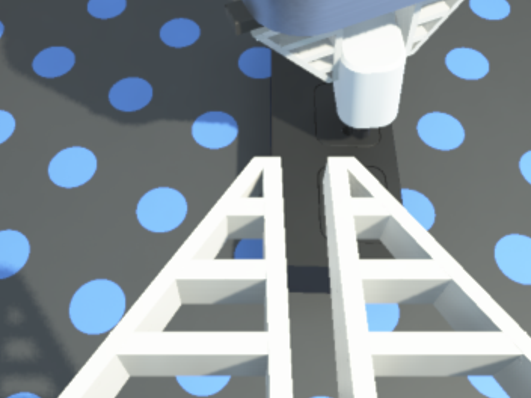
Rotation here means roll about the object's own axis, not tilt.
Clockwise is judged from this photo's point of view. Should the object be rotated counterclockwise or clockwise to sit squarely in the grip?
Counterclockwise

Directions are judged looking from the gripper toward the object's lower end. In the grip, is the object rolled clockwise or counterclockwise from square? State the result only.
Clockwise
